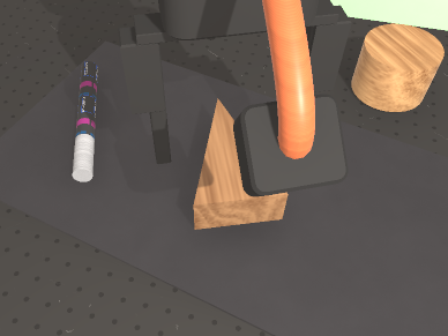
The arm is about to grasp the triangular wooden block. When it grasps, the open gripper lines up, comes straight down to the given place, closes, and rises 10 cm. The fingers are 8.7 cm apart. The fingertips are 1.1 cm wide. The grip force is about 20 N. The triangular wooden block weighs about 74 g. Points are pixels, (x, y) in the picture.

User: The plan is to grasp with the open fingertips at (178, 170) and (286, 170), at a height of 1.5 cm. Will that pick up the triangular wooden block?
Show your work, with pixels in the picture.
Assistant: Way in: clear.
The fingers overlap it by 1.7 cm from their tips.
Width at the pads: 4.5 cm
Once gripped, the pads press on it about 15° from head-on.
Weight: about 74 g
Center of mass: (231, 175), 0.6 cm horizontally from the middle of where it's gripped
The pads can hold that.
Answer: Yes
